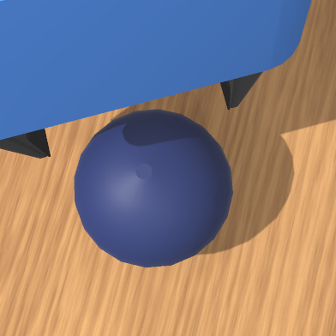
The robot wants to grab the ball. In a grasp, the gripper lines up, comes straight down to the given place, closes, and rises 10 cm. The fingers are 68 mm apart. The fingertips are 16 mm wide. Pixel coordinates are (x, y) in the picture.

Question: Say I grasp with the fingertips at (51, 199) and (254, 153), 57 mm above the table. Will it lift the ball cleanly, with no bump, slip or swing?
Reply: No.
